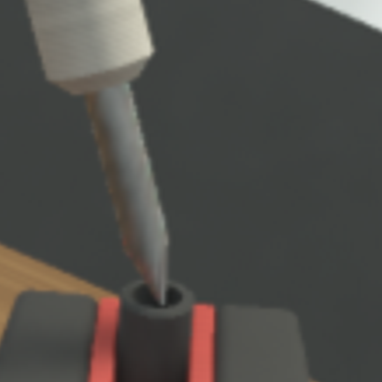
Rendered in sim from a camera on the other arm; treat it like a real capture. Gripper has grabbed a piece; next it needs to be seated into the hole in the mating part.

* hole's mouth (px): (157,295)
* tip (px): (161,304)
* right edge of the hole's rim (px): (183,297)
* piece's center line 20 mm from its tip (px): (115,125)
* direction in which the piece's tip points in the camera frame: [0.25, 0.92, 0.29]
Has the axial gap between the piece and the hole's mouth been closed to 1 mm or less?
yes
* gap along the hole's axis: 0.3 mm
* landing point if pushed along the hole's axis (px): (161,306)
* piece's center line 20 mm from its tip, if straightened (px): (175,130)
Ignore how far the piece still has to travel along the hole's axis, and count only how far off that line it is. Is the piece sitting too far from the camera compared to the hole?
No
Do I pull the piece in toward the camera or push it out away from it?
Push it out away from the camera, 2.4 mm.
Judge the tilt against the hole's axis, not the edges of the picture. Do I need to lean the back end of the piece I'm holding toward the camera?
Yes.
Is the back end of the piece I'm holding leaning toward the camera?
No.
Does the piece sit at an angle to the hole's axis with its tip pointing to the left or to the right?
right
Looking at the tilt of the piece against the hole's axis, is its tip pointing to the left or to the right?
right
